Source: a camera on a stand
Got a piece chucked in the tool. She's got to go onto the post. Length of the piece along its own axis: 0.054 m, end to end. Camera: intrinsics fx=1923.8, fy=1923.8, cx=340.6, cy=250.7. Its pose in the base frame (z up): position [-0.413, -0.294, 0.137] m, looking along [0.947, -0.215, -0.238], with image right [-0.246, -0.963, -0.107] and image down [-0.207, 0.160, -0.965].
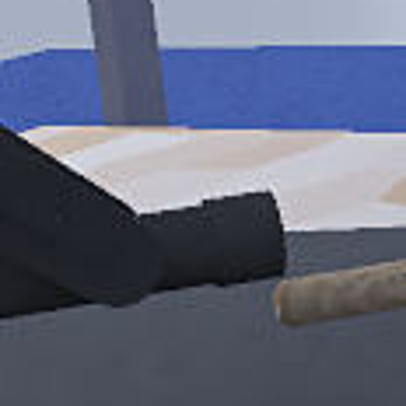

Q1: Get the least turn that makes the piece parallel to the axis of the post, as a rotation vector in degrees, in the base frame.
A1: [0, 0, 0]
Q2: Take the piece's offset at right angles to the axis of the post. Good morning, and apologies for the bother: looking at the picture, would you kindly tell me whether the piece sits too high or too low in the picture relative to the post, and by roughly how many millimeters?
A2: Too high, by 13 mm
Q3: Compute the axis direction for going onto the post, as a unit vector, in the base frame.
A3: [0.00, -1.00, 0.00]
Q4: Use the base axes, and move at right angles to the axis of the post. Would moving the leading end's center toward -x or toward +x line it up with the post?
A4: +x
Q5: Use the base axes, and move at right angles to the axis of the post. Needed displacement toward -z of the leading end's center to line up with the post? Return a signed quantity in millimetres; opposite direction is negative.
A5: 16
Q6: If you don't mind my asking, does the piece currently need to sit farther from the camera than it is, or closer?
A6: farther
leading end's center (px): (275, 233)
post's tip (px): (276, 305)
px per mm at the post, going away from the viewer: 1.0
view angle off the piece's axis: 79°
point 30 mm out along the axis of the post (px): (117, 333)
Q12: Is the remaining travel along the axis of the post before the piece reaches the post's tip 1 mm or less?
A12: yes
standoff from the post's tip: 1 mm
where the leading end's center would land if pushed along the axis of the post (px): (279, 232)
